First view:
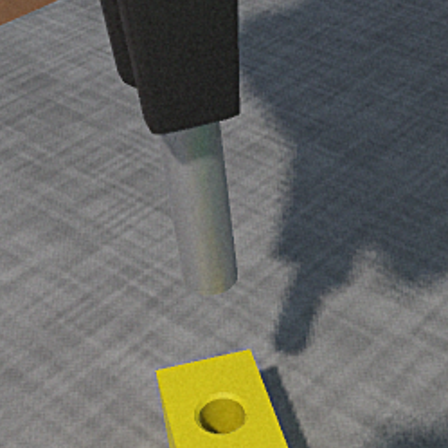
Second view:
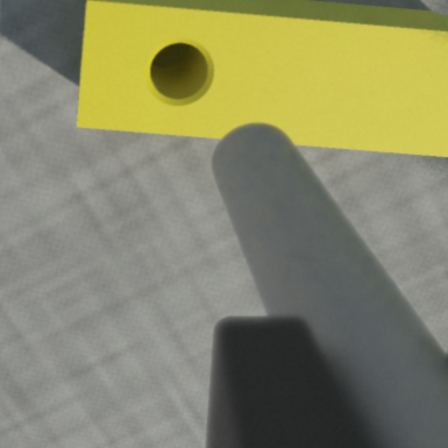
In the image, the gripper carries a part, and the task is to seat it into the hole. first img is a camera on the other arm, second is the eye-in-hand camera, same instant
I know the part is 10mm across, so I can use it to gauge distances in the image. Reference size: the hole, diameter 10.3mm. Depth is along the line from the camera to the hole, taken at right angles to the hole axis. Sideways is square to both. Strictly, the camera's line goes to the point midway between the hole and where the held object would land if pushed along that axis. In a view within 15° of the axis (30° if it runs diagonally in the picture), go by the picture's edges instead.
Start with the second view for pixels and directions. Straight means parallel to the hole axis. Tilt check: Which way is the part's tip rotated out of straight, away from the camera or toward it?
The tip is rotated 2° toward the camera.
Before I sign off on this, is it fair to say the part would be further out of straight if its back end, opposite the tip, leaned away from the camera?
Yes
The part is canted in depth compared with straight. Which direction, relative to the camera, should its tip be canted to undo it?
Away from the camera
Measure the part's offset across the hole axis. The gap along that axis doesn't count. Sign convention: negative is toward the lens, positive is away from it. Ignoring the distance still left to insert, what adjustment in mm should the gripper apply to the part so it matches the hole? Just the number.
-2.0
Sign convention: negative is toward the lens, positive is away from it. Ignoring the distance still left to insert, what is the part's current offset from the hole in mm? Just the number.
2.0
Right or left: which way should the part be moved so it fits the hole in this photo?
left
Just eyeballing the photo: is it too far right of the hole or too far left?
It's too far right.
